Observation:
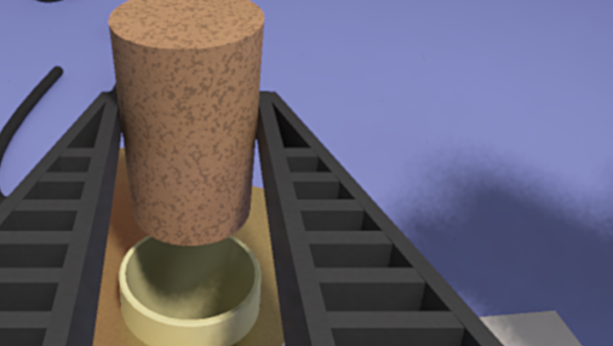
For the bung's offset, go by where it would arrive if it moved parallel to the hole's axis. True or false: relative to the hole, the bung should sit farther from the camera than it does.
False
